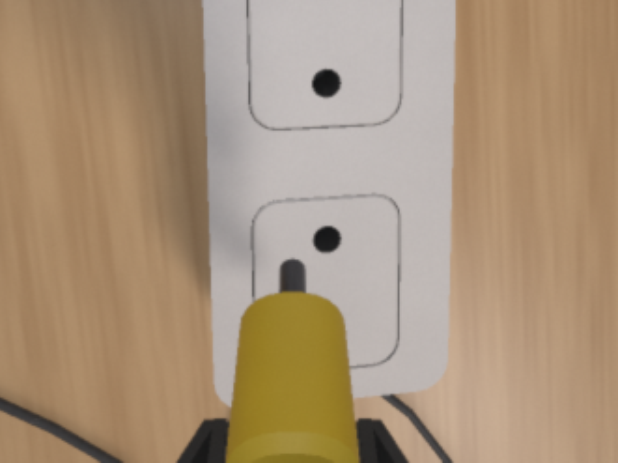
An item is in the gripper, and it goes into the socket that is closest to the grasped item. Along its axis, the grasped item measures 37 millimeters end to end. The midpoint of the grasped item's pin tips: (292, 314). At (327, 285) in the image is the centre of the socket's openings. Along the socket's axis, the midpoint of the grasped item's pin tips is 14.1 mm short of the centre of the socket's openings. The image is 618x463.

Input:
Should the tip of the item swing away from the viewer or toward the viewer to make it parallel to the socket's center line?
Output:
Away
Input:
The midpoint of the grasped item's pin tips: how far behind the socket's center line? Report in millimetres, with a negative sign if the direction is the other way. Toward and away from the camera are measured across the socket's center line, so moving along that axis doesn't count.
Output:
-6.0
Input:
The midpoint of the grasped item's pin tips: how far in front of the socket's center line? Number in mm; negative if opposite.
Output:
6.0
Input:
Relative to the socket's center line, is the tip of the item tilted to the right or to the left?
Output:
Right
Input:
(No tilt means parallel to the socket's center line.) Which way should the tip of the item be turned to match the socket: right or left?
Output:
Left
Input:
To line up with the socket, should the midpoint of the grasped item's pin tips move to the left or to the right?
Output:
Right
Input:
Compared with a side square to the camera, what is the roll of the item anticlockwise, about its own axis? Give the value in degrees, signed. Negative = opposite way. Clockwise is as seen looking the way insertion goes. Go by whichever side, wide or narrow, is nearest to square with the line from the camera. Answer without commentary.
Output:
0.0
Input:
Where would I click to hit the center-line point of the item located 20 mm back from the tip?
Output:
(292, 426)
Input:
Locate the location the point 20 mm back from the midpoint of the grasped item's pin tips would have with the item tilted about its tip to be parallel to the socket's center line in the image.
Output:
(310, 404)
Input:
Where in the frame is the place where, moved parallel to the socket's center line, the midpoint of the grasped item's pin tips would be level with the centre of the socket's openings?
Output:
(283, 268)
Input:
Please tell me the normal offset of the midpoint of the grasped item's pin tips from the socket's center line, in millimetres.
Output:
9.5 mm
